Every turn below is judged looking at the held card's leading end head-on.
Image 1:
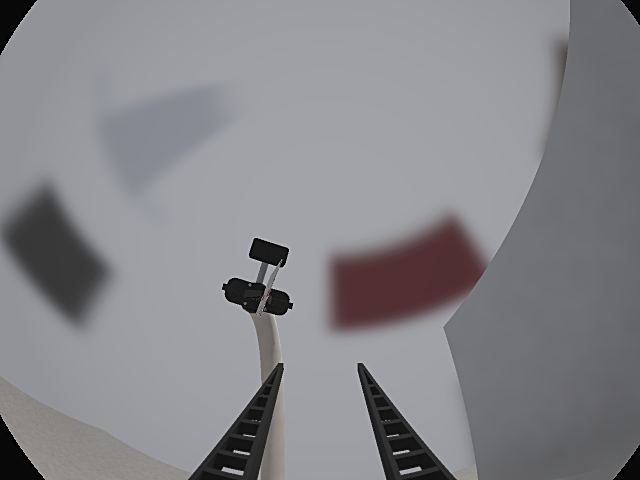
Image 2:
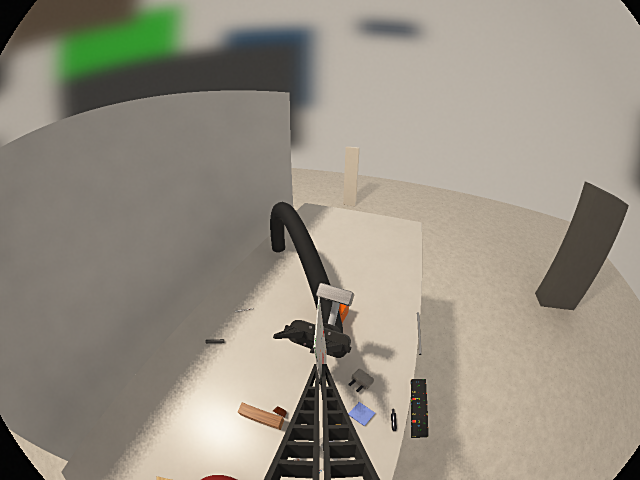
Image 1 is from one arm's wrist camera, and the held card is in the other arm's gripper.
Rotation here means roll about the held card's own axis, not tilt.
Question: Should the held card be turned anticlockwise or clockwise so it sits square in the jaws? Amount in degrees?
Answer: anticlockwise, 7 degrees
